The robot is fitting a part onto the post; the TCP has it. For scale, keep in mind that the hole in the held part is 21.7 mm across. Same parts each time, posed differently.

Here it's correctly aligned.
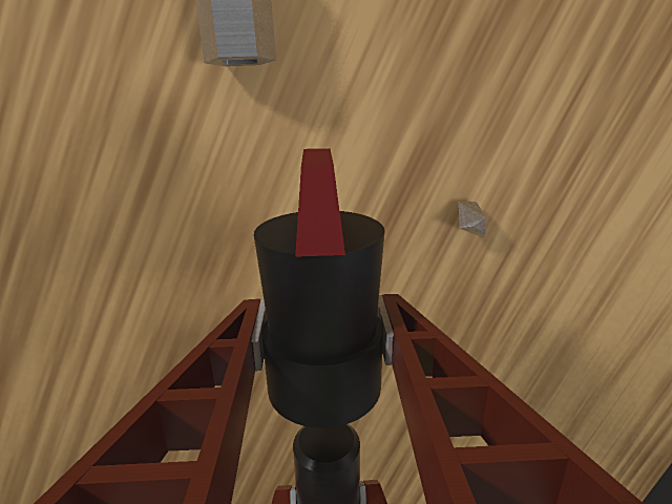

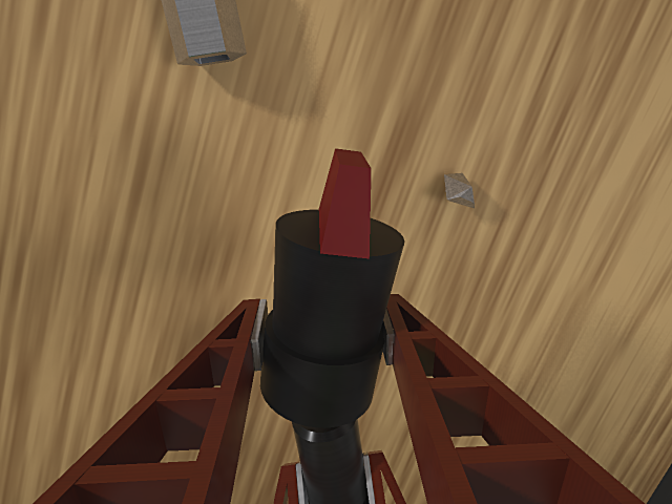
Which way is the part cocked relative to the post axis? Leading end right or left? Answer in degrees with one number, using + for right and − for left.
-15

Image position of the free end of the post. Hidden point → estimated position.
(323, 411)

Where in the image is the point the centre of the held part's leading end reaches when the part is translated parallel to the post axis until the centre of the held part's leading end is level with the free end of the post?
(324, 426)

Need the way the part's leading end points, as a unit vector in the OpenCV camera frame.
[-0.14, 0.92, 0.38]

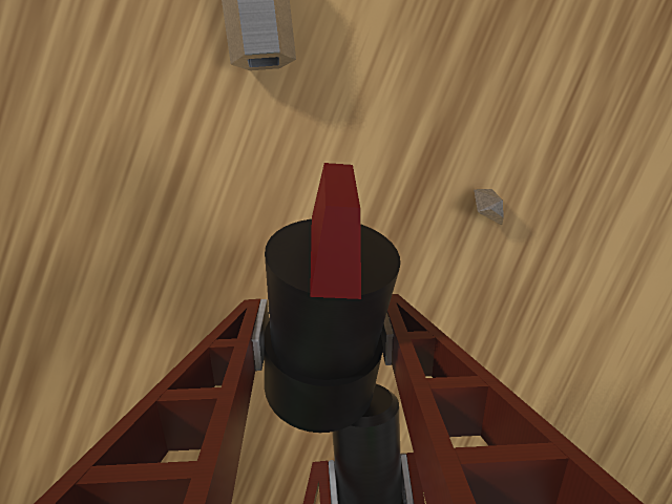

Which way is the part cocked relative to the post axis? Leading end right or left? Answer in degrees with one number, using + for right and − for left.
-8

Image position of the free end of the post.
(364, 398)

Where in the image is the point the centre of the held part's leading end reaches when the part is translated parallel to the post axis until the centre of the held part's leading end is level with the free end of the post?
(320, 400)

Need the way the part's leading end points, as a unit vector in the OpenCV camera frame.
[-0.09, 0.82, 0.57]

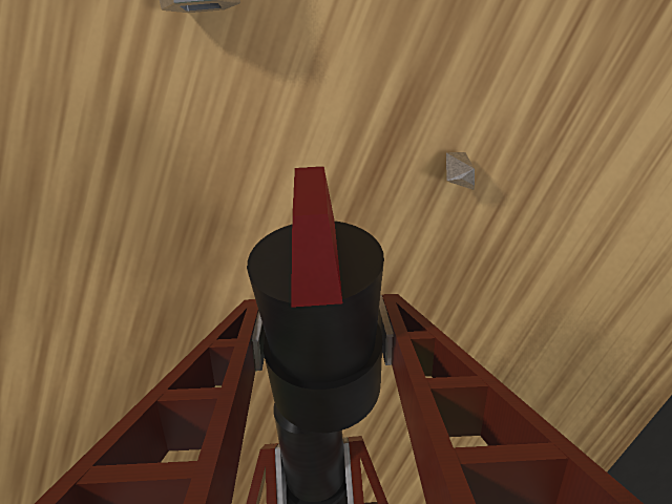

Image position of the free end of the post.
(306, 400)

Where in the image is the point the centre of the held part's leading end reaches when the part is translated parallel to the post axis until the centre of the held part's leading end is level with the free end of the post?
(327, 399)

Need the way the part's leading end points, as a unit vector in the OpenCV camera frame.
[0.04, 0.80, 0.60]

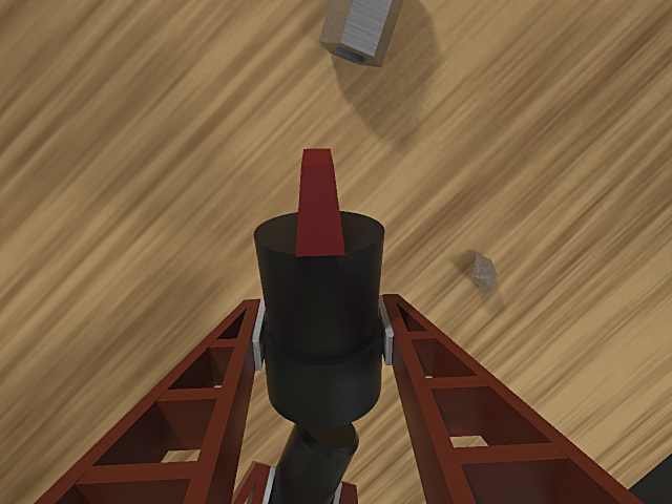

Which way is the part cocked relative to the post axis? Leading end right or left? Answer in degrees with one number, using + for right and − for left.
20

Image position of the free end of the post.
(330, 425)

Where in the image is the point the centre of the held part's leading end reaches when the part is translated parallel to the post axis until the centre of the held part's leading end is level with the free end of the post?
(306, 427)

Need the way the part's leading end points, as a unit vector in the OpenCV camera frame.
[0.02, 0.92, 0.39]

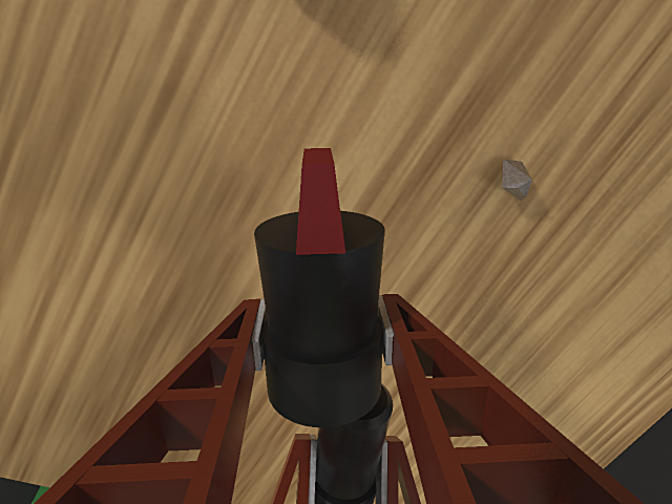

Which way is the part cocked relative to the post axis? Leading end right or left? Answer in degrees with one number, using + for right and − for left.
8

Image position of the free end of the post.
(358, 395)

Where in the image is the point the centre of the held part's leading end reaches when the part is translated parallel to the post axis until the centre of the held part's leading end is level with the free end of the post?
(323, 392)

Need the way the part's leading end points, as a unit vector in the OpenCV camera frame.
[0.01, 0.92, 0.38]

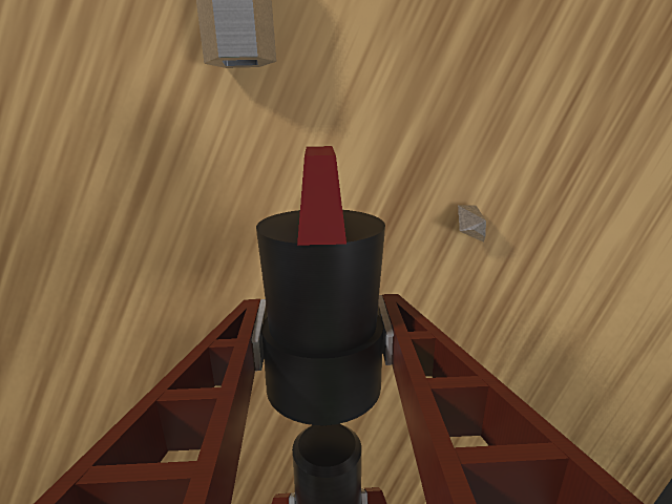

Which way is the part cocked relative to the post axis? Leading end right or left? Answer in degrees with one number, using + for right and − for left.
0

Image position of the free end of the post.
(326, 442)

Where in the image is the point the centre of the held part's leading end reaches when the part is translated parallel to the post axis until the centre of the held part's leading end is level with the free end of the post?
(325, 437)

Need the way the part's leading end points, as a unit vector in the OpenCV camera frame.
[0.01, 0.94, 0.33]
